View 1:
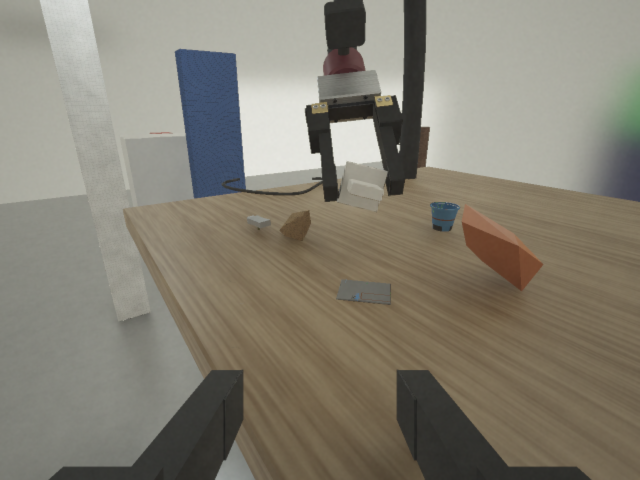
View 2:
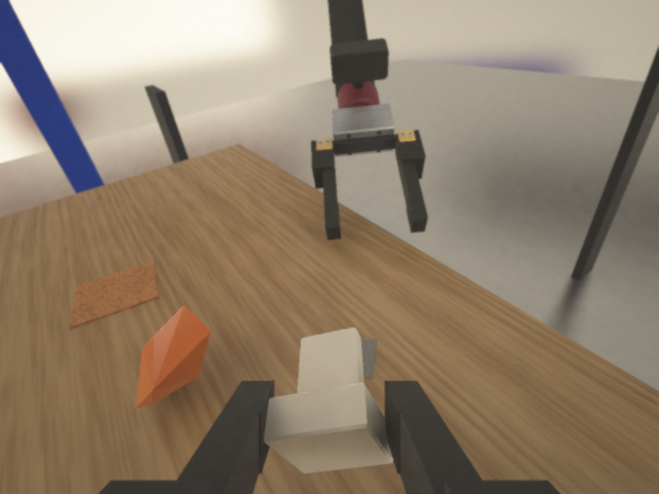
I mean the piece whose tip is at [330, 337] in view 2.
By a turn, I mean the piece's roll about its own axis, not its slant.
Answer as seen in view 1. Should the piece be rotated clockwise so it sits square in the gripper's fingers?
No
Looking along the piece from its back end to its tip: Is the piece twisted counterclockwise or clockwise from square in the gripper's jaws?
Counterclockwise
